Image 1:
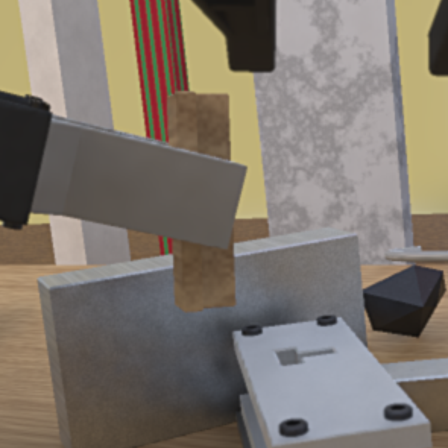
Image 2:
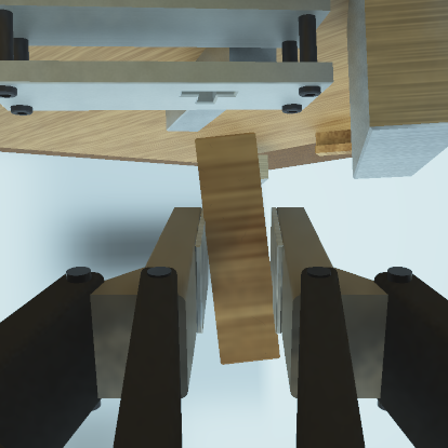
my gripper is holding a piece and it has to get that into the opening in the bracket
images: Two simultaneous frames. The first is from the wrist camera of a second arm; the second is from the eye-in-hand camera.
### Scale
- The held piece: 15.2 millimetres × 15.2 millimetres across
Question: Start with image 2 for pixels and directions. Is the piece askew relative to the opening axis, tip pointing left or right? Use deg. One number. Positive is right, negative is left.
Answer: -5

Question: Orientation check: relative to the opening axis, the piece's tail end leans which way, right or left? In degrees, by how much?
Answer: Right, 5°

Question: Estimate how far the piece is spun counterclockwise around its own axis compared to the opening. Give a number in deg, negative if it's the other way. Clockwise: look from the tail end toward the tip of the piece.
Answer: +8

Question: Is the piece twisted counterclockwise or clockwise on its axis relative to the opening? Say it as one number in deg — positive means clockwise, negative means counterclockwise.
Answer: -8

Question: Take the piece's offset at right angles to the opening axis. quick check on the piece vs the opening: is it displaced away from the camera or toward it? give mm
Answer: toward the camera, 25.3 mm

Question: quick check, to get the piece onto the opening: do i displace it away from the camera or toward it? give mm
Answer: away from the camera, 25.3 mm

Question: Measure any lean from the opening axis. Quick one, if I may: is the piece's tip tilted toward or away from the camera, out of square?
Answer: Toward

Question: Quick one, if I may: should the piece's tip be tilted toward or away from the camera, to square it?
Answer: Away
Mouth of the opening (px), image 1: [306, 353]
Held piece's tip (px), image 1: [206, 307]
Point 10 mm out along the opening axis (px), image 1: [302, 318]
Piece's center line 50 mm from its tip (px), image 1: [200, 122]
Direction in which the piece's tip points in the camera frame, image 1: [0.03, 1.00, 0.07]
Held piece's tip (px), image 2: [225, 137]
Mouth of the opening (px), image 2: [207, 98]
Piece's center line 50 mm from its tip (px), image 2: [246, 326]
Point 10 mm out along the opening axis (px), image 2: [208, 131]
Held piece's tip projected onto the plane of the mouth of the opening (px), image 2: [223, 75]
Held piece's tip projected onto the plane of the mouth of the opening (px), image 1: [213, 364]

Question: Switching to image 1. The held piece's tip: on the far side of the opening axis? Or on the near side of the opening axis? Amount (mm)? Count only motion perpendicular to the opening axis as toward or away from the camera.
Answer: Near side, 0.3 mm

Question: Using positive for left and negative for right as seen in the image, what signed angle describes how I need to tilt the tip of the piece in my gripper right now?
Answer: -4°

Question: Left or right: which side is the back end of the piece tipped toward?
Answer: Right
